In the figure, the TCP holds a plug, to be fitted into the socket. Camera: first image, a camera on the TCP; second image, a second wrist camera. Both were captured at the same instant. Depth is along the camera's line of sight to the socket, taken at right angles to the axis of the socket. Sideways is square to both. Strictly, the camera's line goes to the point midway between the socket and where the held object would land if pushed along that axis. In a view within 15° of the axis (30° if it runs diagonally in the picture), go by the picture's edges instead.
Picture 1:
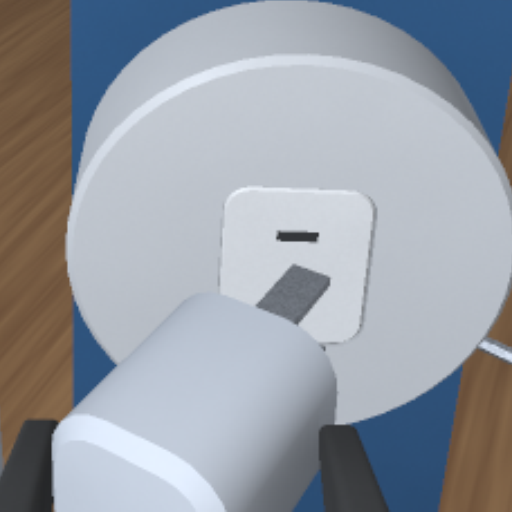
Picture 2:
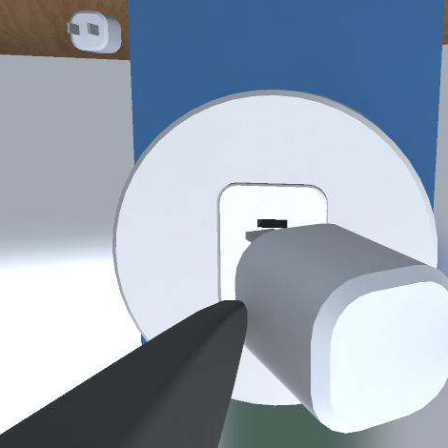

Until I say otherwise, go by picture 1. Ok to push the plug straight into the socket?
Not yet. Tilt the plug's tail end 30° right and 8° to the far side, pivoting on its tip. Shift the plug 1.6 mm left. Then push it straight in.
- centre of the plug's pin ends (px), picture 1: [310, 308]
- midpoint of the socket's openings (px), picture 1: [294, 268]
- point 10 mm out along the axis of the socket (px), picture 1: [300, 309]
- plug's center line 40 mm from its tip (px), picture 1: [172, 475]
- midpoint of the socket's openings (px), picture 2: [272, 251]
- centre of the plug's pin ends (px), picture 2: [259, 262]
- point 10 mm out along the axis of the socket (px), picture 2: [266, 262]
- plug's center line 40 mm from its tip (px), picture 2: [359, 329]
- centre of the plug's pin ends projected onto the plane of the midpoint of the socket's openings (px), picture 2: [265, 250]
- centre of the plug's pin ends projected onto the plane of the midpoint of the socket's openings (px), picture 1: [304, 269]
